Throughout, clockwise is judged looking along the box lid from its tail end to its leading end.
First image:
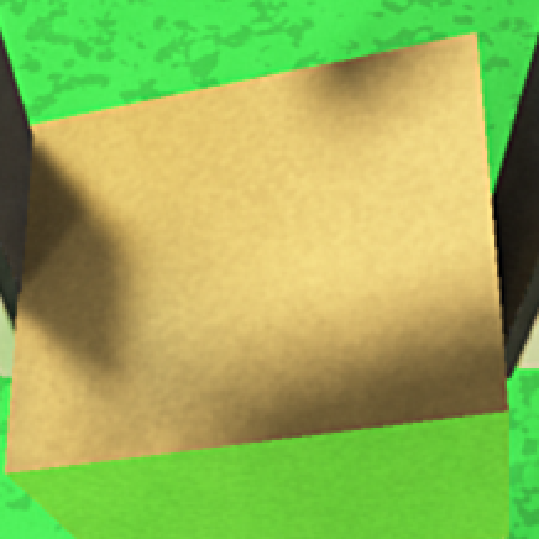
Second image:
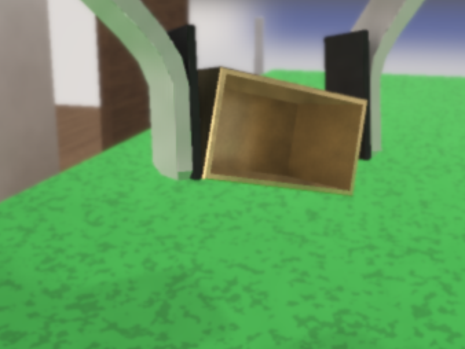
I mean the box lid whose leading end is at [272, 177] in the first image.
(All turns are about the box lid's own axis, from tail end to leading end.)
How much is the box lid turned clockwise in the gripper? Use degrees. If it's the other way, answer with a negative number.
-12
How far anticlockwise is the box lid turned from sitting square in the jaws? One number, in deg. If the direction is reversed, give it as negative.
12
